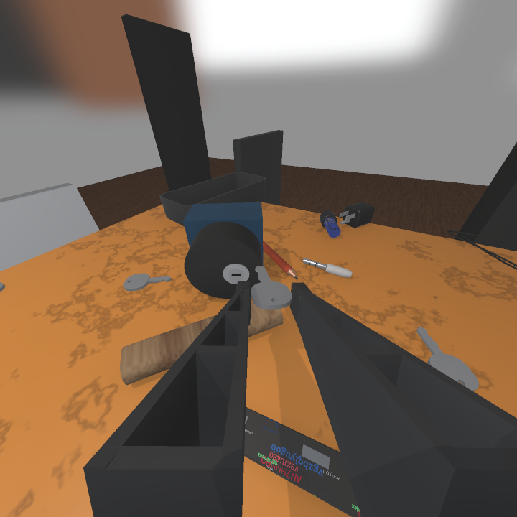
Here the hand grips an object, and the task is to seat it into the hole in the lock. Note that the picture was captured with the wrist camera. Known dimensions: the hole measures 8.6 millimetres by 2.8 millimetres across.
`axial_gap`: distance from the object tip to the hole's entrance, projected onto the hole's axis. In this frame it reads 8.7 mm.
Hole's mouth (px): (236,274)
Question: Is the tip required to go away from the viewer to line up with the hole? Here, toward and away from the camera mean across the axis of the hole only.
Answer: Yes
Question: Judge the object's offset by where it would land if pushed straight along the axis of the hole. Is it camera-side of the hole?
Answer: Yes.
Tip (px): (258,267)
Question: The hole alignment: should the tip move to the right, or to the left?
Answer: Left
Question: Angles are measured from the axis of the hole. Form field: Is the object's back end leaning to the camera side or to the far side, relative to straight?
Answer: The back end leans 9° to the camera side.
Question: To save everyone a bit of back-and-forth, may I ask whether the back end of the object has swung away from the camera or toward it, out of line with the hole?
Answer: Toward
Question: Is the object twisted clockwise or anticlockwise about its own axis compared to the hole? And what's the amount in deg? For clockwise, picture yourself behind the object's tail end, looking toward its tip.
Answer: Can't tell exactly from this view: probably between 8° clockwise and 27° anticlockwise. I'd look again from closer, or from another side.
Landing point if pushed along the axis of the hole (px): (258,260)
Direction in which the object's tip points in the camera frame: [-0.20, -0.47, 0.86]
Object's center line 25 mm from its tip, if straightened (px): (259,287)
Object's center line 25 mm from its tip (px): (266,283)
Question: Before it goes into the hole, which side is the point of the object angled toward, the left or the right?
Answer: It's angled toward the left.
